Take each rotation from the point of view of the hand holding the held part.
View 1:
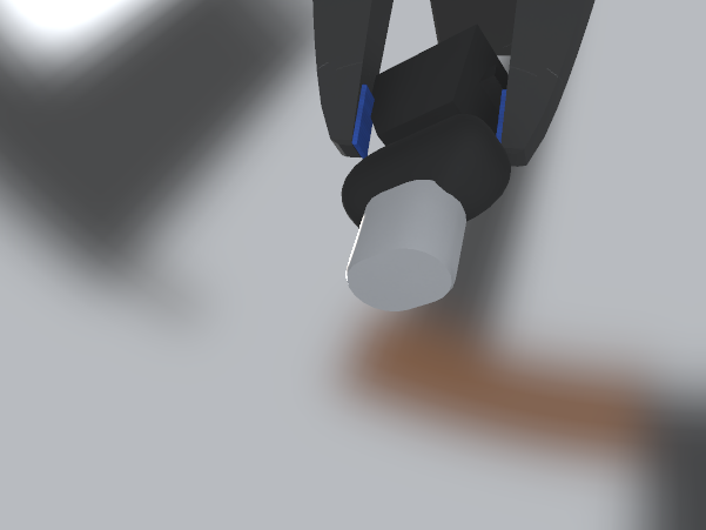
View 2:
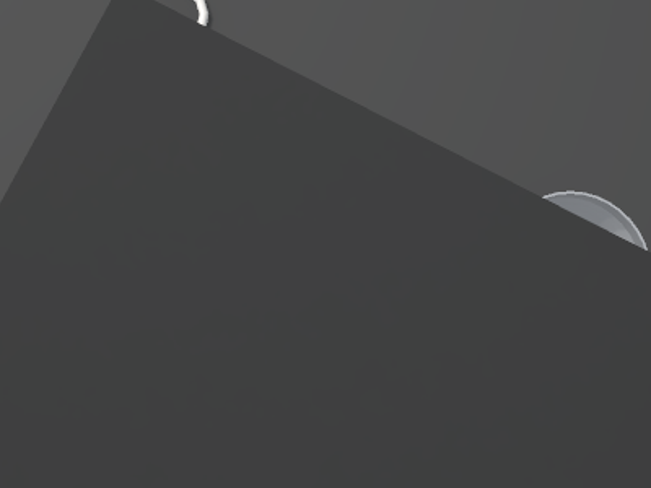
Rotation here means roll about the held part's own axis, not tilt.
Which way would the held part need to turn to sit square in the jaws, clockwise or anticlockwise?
Anticlockwise
